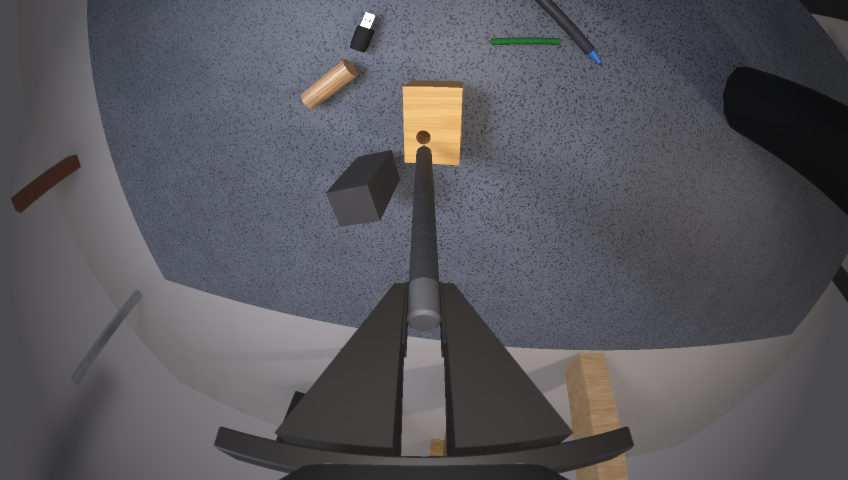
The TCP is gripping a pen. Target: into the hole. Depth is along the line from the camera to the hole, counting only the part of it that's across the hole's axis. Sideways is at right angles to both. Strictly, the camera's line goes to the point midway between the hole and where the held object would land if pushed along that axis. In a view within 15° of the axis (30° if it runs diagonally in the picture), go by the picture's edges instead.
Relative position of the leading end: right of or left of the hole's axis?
right

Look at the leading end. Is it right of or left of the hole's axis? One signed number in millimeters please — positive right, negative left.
+3

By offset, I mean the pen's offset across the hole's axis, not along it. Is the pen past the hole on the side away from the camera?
Yes

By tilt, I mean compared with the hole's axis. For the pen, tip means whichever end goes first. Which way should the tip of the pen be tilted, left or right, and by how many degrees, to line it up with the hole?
Right, 7 degrees

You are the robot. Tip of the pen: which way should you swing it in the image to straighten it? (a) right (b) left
a
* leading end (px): x=423, y=145
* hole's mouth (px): x=423, y=137
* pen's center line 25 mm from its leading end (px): x=423, y=158
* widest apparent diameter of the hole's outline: 15 px
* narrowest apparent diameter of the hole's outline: 14 px
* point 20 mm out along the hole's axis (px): x=419, y=146
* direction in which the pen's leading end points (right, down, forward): [0.00, -0.60, 0.80]
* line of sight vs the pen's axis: 19°
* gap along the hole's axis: 5 mm
